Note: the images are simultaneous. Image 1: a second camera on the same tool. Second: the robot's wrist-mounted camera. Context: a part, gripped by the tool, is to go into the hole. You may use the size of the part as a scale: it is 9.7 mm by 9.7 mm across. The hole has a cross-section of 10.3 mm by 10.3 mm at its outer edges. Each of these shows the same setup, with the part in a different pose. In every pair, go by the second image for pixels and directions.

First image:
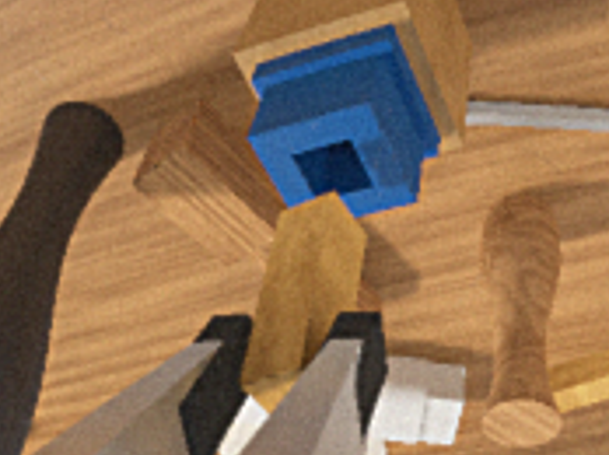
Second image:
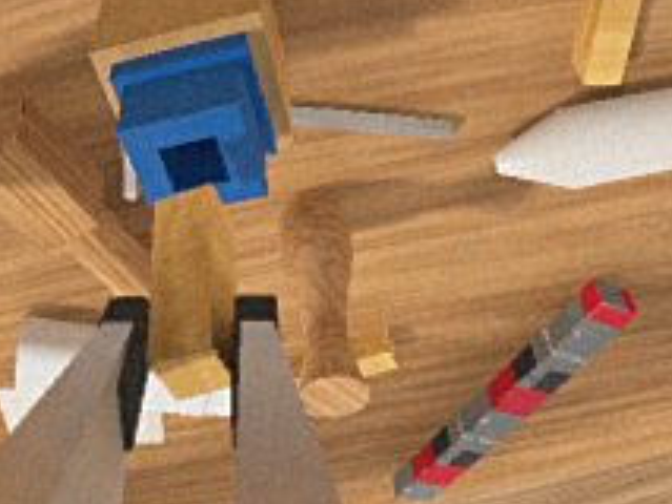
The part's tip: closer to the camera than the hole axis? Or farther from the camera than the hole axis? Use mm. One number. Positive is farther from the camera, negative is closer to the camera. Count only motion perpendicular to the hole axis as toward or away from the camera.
0.1

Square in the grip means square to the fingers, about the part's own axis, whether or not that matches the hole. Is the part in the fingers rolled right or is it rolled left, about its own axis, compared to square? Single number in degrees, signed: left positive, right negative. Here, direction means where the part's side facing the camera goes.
20

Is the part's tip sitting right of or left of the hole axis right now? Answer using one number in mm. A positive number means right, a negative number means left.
0.3
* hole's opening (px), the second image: [194, 166]
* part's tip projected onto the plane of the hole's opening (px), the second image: [196, 166]

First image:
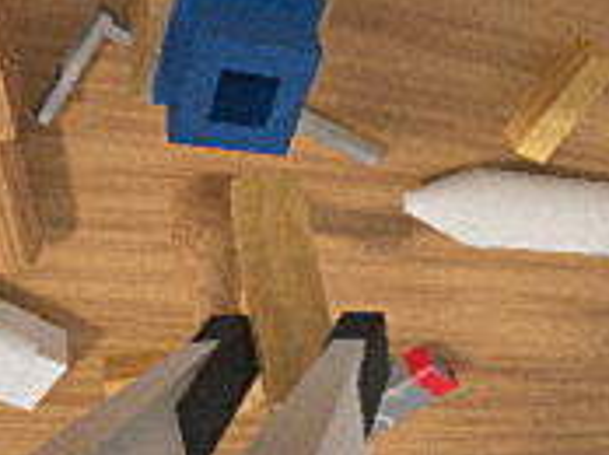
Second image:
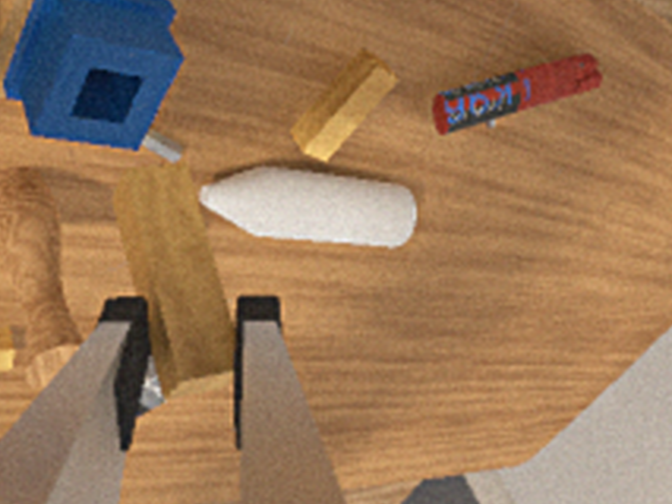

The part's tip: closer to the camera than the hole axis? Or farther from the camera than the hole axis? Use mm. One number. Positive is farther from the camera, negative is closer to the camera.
-1.3

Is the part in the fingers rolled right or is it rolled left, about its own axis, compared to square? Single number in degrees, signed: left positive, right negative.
-21

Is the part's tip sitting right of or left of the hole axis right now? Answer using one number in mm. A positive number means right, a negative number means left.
1.1
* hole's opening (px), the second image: [107, 97]
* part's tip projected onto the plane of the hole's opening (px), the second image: [111, 89]

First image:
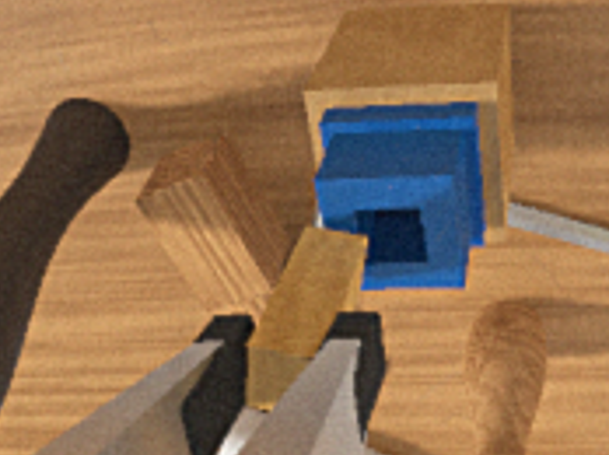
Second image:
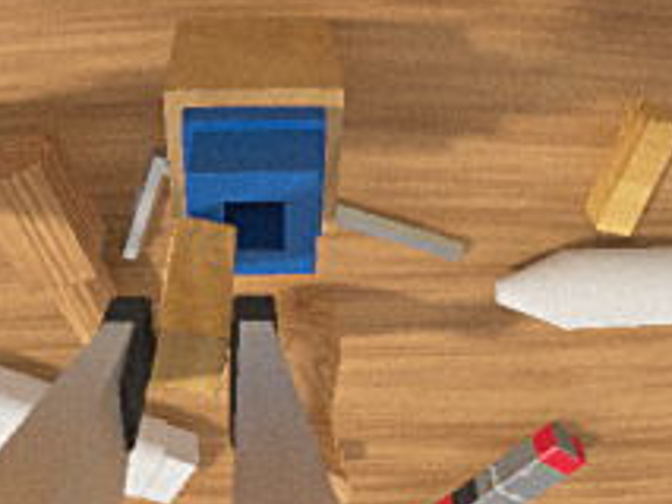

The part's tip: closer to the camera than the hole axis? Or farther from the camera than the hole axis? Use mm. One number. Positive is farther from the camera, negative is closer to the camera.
2.7

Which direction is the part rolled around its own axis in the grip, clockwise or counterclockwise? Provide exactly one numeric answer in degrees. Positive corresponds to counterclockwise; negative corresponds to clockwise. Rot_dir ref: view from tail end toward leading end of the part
-14

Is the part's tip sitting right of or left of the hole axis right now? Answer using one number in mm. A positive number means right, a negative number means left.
-9.0
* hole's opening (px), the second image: [254, 227]
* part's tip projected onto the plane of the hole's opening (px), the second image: [200, 238]

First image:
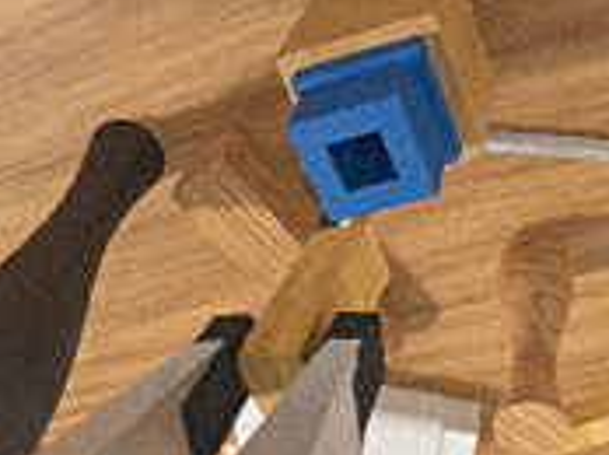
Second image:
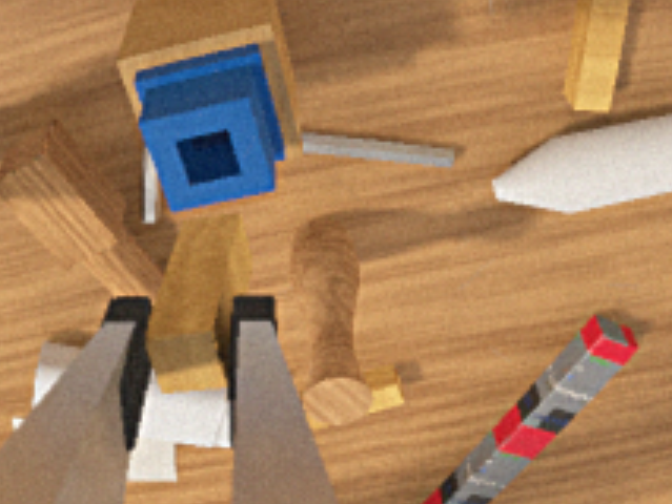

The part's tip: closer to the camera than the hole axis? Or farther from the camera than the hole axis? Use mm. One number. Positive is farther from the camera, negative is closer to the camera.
1.0

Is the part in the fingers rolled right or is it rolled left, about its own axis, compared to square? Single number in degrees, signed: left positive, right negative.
12

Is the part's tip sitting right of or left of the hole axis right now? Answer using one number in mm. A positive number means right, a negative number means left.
2.6
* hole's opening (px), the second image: [208, 158]
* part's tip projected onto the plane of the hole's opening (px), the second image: [222, 163]

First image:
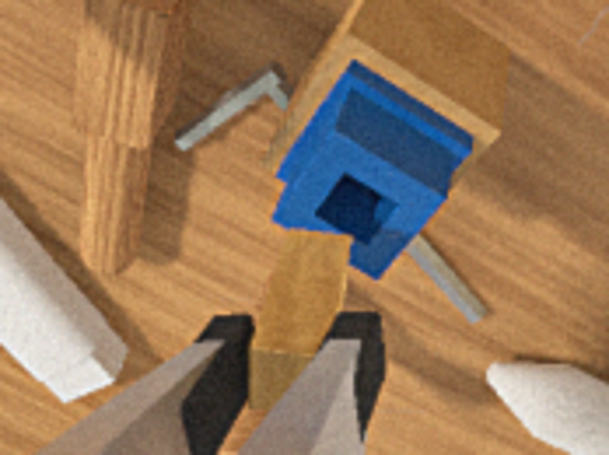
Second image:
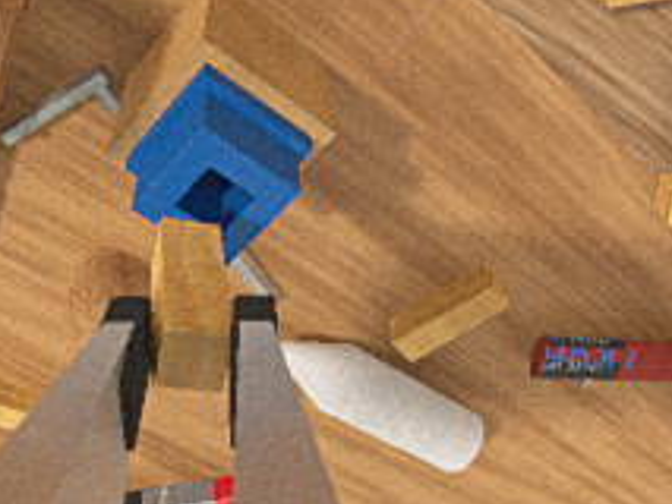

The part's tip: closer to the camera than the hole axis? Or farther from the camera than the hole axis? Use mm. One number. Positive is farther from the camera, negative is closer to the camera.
3.2

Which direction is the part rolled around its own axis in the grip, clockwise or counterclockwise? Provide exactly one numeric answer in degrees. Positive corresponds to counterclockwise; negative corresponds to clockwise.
-13

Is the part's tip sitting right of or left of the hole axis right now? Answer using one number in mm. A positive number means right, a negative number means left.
-4.6
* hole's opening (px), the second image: [215, 202]
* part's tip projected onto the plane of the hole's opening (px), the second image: [187, 215]
